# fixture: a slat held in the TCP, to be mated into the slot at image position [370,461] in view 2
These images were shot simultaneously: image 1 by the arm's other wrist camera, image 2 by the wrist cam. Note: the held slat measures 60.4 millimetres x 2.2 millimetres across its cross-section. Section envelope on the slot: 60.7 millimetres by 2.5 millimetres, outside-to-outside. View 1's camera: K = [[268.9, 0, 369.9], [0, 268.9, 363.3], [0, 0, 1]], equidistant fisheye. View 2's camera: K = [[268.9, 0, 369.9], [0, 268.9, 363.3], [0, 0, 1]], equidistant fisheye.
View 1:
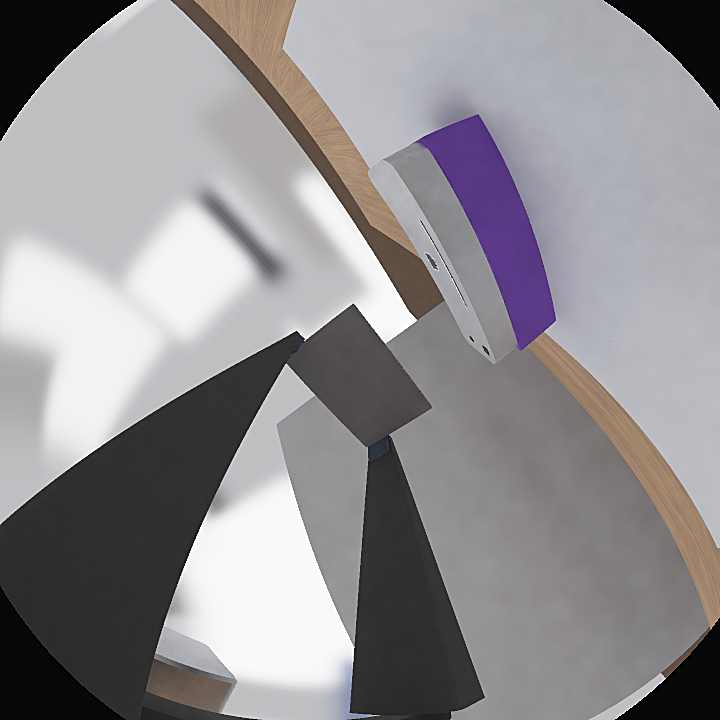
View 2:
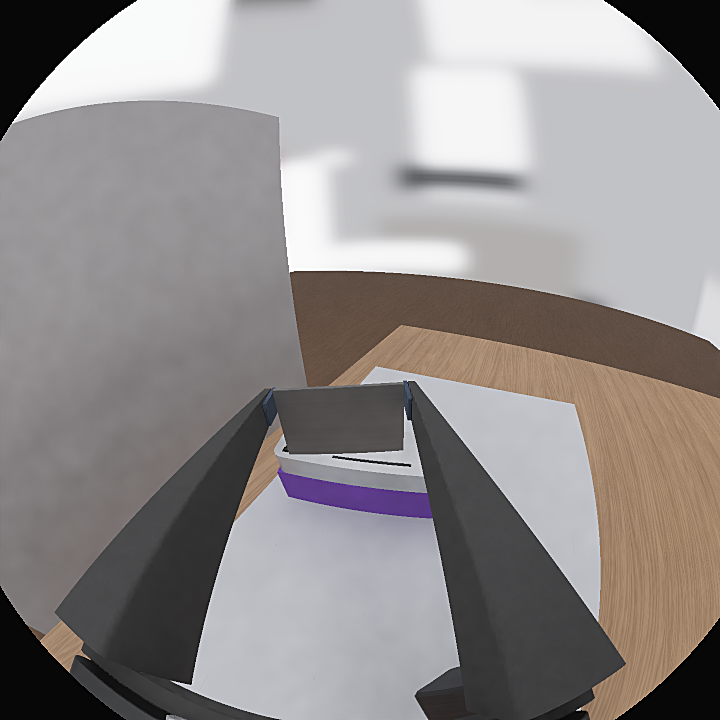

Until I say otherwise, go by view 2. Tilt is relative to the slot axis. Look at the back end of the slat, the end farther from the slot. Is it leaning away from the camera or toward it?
Away
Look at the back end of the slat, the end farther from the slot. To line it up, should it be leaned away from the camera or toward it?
Toward it
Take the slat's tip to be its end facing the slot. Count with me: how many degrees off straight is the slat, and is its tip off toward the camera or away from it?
6 degrees, toward the camera.
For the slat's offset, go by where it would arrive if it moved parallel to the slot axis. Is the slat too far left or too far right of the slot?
left
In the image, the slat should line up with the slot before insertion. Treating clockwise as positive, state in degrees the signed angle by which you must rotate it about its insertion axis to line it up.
+12°
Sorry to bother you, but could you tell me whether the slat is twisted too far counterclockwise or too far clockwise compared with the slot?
Counterclockwise
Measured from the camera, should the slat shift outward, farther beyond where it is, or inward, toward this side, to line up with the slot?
Outward
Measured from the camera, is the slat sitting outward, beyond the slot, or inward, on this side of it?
Inward
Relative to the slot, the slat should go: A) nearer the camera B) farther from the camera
B
